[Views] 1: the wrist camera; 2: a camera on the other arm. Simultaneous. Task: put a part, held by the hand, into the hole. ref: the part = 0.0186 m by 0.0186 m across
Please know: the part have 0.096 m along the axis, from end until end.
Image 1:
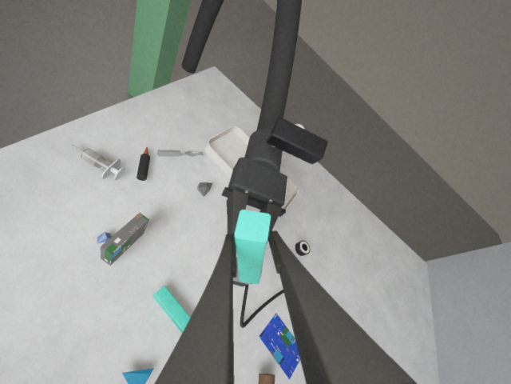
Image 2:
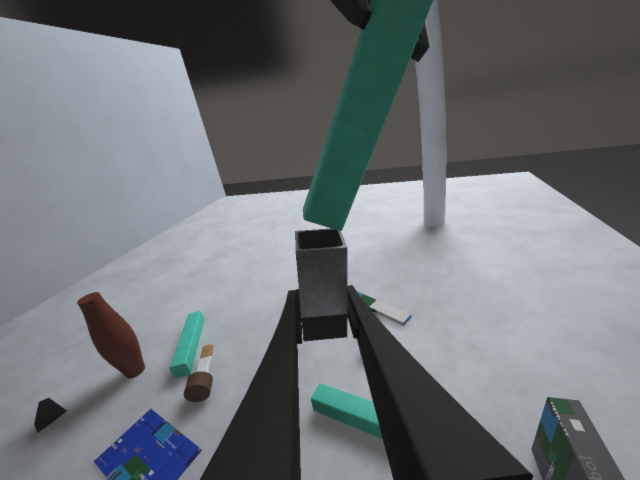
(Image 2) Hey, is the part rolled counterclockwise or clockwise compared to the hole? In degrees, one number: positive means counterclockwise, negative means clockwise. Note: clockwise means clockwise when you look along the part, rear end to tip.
-1

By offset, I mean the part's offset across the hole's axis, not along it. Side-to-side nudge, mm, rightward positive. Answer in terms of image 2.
-1 mm

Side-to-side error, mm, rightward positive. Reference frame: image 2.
1 mm

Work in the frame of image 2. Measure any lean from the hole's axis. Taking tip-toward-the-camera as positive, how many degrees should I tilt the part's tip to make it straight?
-3 degrees

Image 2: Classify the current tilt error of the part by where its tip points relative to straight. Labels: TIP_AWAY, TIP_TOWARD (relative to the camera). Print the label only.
TIP_TOWARD

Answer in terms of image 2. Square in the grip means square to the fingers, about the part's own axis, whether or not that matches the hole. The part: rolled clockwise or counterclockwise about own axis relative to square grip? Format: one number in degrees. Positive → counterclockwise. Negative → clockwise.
-15

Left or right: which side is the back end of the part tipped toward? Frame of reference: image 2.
Right

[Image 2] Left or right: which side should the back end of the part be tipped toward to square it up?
Left

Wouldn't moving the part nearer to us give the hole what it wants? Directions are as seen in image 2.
Yes
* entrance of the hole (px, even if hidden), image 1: (252, 263)
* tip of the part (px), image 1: (250, 272)
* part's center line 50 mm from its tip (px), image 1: (251, 253)
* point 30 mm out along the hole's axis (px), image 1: (265, 254)
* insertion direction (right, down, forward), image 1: [-0.40, 0.50, 0.77]
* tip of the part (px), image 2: (321, 219)
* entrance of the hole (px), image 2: (319, 238)
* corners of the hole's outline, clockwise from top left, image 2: (297, 231), (337, 228), (343, 246), (298, 249)
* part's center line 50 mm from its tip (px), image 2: (361, 108)
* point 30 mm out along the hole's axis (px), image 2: (316, 170)
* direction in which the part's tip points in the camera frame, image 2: [-0.32, 0.88, 0.35]
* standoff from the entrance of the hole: 5 mm
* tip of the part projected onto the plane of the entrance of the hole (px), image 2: (322, 229)
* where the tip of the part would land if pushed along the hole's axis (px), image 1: (248, 273)
